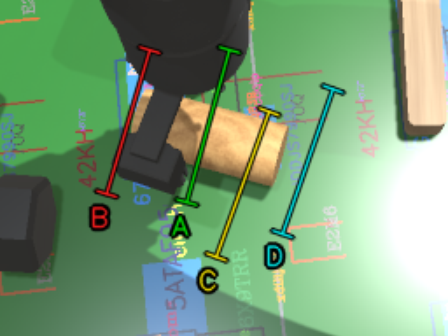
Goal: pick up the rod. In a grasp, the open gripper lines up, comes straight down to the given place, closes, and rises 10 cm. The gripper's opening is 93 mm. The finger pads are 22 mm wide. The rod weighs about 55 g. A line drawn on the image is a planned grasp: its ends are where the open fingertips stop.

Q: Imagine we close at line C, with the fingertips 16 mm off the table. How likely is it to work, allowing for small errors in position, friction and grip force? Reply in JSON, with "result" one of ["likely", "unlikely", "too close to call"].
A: {"result": "likely"}
